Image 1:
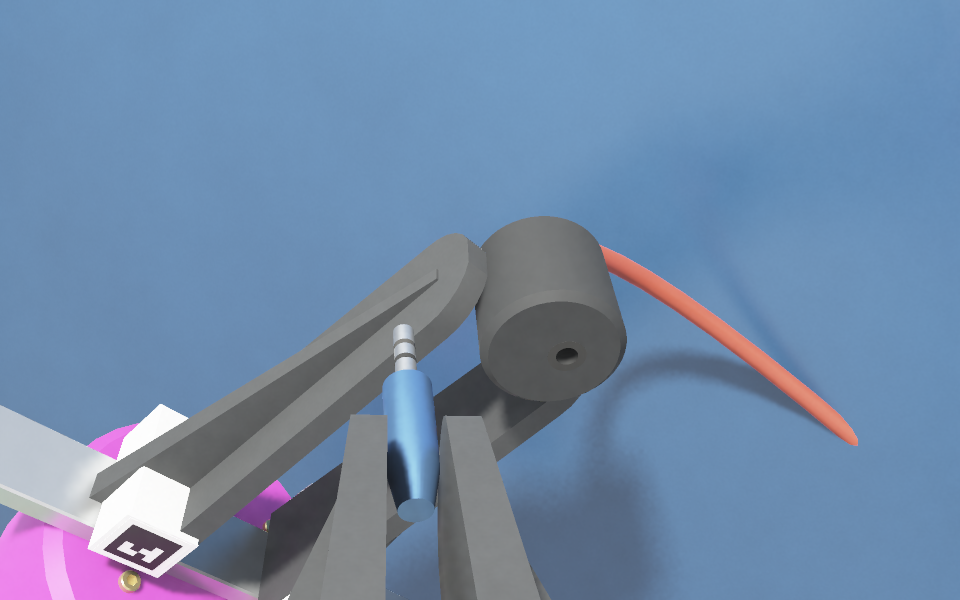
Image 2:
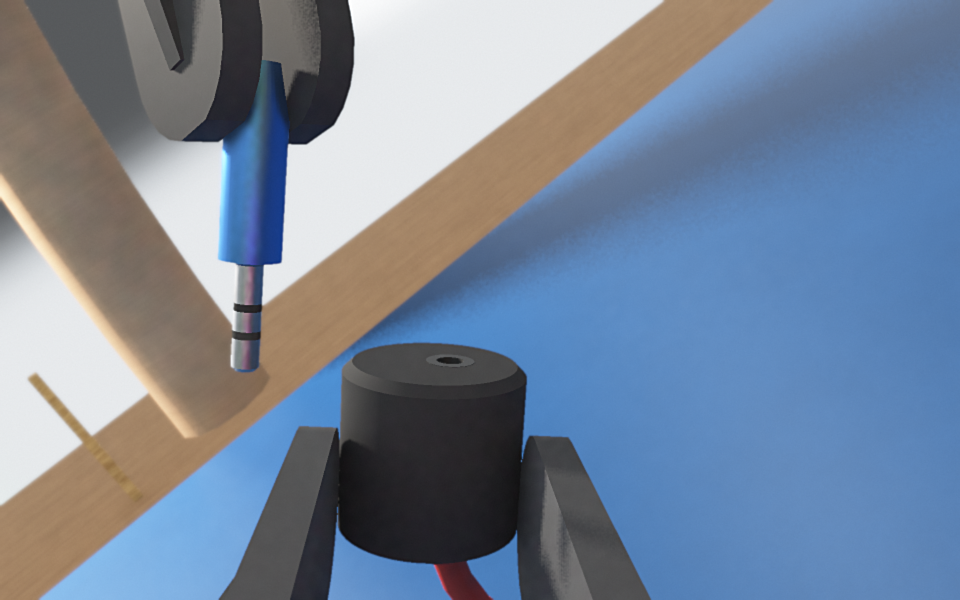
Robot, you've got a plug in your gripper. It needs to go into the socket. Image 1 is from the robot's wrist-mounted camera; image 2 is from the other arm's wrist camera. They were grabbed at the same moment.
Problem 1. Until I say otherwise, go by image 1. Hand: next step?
Tilt the plug's tail end 2.6° to the left, pivoting on its tip. Move the plug 27.7 mm to the right and 11.3 mm further from the camera. Then guide it straight in.
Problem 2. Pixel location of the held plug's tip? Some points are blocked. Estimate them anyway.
[403, 330]
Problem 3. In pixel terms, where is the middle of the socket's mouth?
[567, 356]
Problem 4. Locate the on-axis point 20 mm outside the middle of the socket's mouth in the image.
[584, 439]
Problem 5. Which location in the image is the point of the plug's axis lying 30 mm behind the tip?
[412, 465]
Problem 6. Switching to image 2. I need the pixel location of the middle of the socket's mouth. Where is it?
[450, 360]
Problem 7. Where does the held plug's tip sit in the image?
[244, 370]
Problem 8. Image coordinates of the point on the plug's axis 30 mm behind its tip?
[256, 130]
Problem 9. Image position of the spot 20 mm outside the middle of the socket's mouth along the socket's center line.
[457, 222]
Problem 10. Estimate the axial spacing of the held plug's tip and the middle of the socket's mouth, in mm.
1.4 mm
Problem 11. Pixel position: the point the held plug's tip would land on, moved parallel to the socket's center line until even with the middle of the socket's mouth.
[244, 380]
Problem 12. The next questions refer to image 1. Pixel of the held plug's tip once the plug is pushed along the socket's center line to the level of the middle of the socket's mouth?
[403, 324]
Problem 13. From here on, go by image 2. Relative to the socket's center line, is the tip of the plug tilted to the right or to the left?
Left
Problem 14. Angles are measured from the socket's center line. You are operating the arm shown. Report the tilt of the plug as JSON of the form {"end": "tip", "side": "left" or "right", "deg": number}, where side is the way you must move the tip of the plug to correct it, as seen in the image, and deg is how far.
{"end": "tip", "side": "right", "deg": 2.0}
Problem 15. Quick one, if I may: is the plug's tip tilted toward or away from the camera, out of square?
Toward
